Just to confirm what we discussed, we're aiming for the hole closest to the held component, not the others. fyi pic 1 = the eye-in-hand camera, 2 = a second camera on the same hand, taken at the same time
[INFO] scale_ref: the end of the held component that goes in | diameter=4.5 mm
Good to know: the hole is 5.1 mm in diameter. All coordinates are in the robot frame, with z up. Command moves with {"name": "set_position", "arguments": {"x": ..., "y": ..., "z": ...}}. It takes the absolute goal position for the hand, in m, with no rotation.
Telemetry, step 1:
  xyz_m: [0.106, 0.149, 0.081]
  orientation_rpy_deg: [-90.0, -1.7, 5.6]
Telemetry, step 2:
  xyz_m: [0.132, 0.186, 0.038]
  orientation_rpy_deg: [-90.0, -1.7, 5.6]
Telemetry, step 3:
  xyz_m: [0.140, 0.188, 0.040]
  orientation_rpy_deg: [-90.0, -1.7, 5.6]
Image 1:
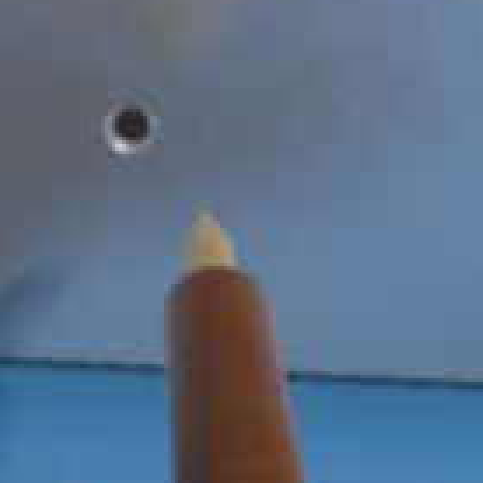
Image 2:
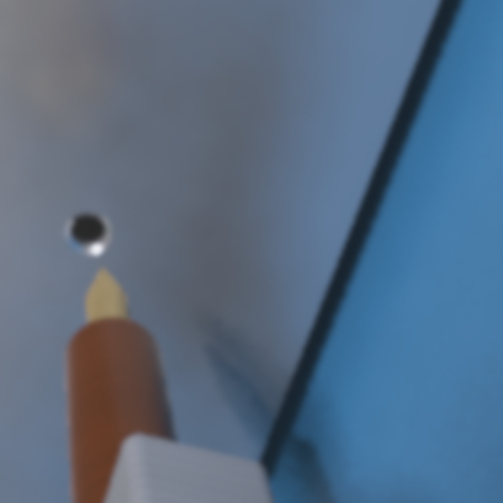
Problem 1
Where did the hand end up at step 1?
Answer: [0.106, 0.149, 0.081]
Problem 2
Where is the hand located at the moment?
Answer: [0.140, 0.188, 0.040]
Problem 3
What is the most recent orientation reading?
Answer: [-90.0, -1.7, 5.6]
